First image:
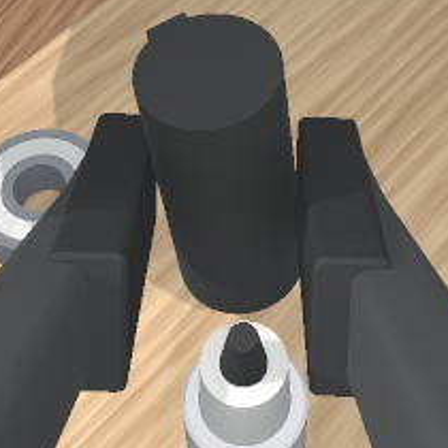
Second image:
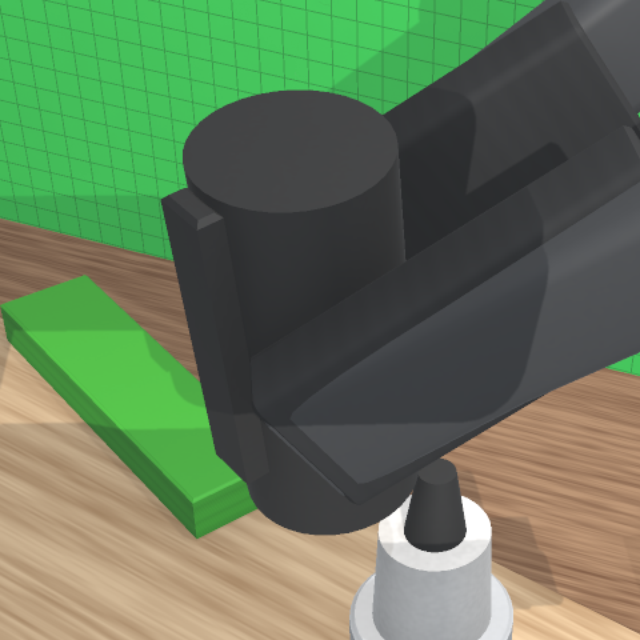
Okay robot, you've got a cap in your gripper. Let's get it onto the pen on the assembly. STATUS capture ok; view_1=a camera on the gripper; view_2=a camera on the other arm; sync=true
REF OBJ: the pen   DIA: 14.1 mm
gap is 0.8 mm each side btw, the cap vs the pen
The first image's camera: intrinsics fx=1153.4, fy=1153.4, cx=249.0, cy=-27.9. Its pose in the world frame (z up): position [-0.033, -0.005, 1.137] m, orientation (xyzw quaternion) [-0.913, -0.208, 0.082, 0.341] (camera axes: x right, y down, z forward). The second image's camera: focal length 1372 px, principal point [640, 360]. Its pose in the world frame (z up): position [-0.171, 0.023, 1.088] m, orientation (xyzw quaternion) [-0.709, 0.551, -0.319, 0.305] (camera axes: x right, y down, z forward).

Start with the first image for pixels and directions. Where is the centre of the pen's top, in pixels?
[243, 336]
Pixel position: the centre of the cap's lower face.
[242, 257]
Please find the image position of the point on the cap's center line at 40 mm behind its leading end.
[209, 77]
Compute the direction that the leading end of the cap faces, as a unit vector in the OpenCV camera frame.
[0.09, 0.71, 0.70]
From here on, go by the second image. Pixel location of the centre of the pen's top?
[437, 471]
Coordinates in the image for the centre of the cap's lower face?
[333, 471]
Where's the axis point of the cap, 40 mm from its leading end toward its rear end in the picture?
[293, 163]
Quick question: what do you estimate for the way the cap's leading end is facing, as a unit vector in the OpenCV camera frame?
[-0.07, 0.72, 0.69]
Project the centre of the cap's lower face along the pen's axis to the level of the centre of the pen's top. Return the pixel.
[334, 481]
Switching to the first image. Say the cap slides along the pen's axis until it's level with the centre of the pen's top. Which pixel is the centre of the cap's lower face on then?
[242, 262]
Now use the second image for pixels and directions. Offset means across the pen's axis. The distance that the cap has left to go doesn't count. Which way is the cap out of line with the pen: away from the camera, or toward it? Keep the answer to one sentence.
It is out of line toward the camera.
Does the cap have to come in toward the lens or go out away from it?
out
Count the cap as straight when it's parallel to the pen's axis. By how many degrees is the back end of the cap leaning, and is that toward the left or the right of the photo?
4°, toward the left.
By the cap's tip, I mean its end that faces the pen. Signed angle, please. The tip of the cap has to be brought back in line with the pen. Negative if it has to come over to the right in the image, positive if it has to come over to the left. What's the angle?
4°
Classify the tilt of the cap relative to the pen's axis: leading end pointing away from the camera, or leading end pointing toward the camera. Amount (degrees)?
Away, 5°
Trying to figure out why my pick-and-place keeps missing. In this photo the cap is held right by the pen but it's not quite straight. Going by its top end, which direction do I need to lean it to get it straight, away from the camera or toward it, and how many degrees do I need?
Away from the camera, 5°
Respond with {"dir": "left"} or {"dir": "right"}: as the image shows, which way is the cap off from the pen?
{"dir": "left"}
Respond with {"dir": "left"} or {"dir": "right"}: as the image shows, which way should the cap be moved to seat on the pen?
{"dir": "right"}
